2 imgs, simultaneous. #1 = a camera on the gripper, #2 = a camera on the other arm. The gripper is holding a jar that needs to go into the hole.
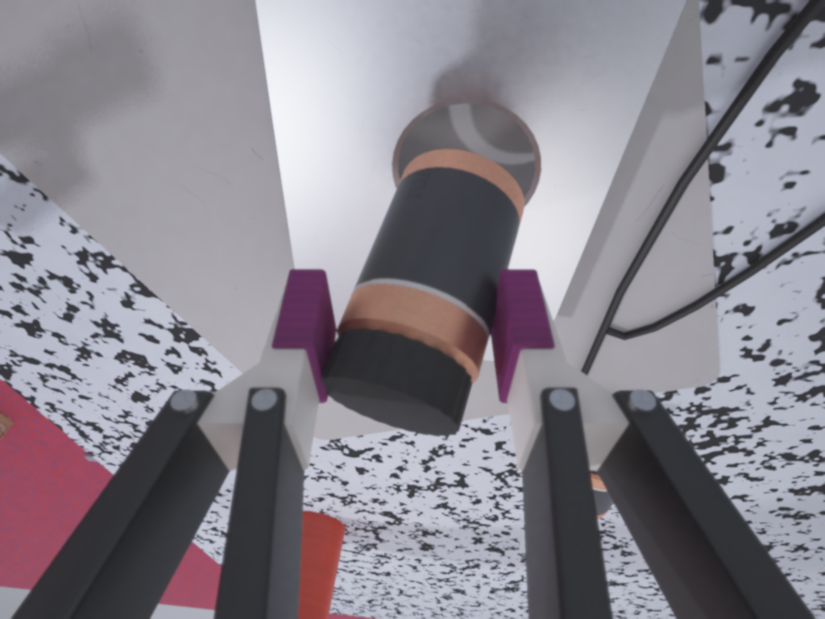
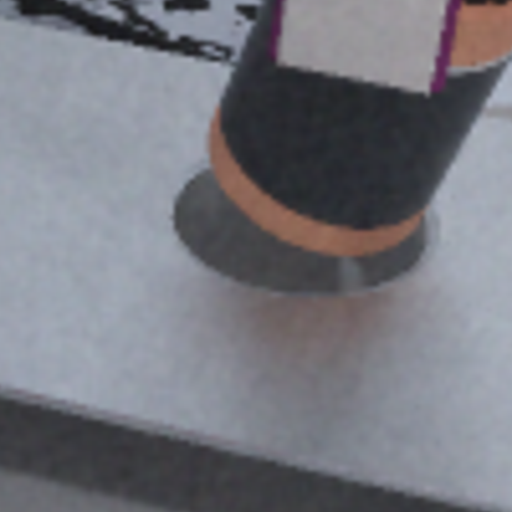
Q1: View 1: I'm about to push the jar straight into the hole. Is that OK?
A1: Not yet. Tilt the jar's rear end 11.7° right and 16.5° to the near side, pivoting on its leading end. Then push it straight in.
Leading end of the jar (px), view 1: (463, 192)
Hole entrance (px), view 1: (465, 172)
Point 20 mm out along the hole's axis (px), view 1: (462, 211)
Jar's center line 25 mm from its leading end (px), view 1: (439, 261)
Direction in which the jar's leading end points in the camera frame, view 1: [0.31, -0.86, 0.42]
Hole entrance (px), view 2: (301, 216)
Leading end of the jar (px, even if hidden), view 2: (314, 172)
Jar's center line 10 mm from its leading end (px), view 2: (335, 130)
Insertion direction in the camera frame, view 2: [-0.08, 0.87, 0.49]
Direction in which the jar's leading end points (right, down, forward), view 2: [-0.31, 0.67, 0.67]
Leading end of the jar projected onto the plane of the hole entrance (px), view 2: (309, 217)
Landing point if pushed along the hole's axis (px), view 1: (464, 176)
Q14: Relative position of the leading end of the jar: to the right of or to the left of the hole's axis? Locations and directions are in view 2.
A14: Right
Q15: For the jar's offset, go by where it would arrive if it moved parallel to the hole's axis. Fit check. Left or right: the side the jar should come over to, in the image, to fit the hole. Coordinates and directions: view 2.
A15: Left
